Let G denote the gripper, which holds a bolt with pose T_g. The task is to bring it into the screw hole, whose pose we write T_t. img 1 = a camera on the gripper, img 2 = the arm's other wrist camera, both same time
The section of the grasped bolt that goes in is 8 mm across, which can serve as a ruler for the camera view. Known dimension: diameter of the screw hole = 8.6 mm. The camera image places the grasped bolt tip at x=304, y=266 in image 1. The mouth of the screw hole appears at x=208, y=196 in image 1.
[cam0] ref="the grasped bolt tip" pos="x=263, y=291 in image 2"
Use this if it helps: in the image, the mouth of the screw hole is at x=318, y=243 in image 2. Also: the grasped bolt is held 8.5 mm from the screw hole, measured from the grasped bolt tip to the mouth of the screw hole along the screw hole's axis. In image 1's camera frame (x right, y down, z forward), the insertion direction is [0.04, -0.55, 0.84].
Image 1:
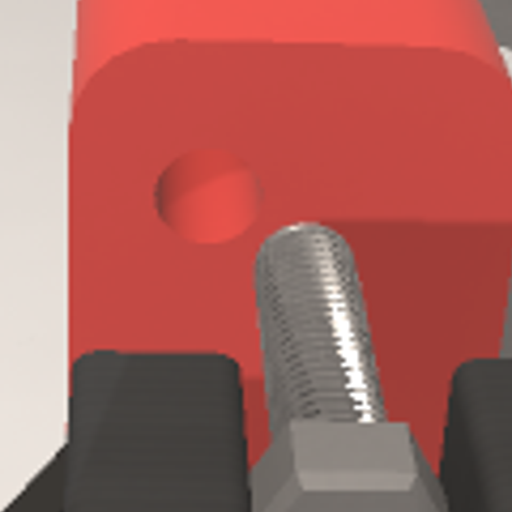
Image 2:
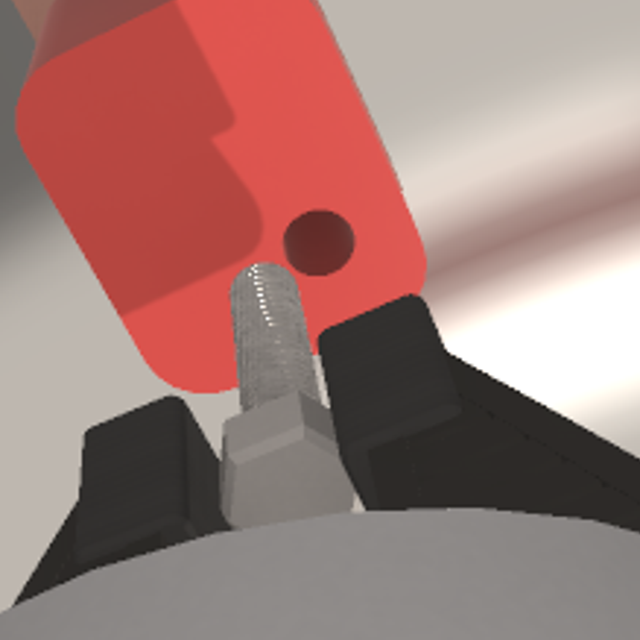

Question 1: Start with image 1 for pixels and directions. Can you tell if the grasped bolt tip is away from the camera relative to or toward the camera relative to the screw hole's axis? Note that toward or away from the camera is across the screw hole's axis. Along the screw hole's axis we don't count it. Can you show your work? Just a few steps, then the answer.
Image 1: tip at x=304, y=266, screw hole at x=208, y=196
Image 2: tip at x=263, y=291, screw hole at x=318, y=243
Let g be the gap along the axis, d the offset away from image 1's camera, and s the offset to the right in image 1
s ≈ 6.9 mm
In image 1 it looks 5.8 mm out along the axis: 0.47 g + 0.88 d - 0.04 s = 5.8
In image 2 it looks 3.8 mm out along the axis: 0.44 g - 0.85 d + 0.3 s = 3.8
Solving: g = 8.5 mm, d = 2.4 mm
Answer: away

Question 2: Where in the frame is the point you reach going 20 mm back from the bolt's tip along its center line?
x=325, y=408

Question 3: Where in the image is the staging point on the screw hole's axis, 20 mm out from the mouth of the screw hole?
x=217, y=330

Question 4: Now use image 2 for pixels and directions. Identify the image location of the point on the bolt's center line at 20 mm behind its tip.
x=278, y=389

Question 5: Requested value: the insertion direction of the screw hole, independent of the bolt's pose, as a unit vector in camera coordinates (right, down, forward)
[0.05, -0.50, 0.86]

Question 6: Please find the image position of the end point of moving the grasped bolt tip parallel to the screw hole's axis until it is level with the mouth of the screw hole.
x=259, y=258

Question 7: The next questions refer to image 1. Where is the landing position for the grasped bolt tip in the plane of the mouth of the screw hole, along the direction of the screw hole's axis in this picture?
x=296, y=212
